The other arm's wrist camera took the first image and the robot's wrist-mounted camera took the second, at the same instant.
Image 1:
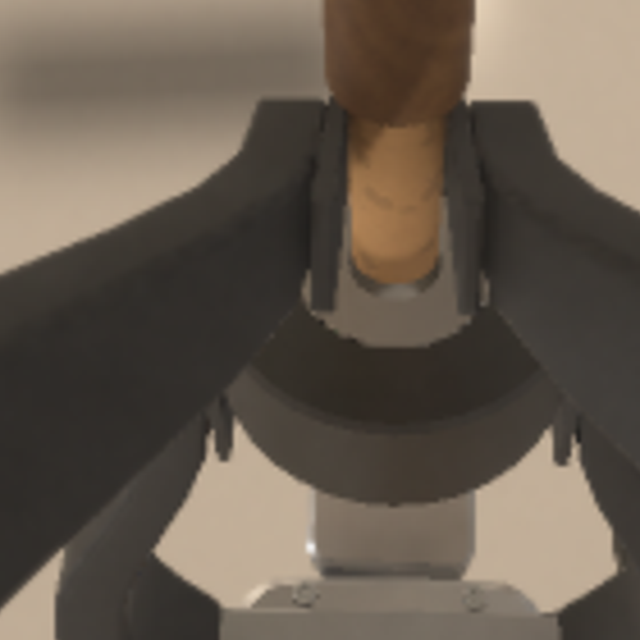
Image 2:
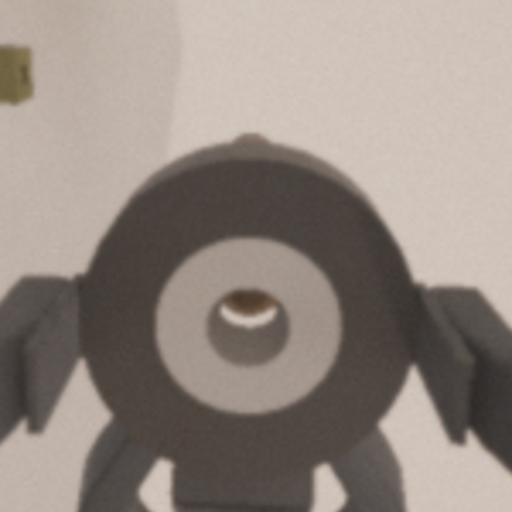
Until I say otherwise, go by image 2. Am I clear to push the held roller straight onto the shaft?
Yes. It's lined up and straight, so slide it straight on.
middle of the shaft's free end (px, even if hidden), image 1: [395, 259]
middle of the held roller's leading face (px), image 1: [394, 261]
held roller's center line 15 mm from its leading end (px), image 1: [394, 333]
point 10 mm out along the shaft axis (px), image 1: [394, 308]
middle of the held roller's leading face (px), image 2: [249, 290]
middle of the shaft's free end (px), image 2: [248, 289]
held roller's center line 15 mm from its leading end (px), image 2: [248, 323]
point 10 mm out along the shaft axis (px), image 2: [248, 310]
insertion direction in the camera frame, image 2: [0.01, -0.27, 0.96]
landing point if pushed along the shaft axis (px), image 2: [249, 288]
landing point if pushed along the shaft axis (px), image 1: [394, 258]
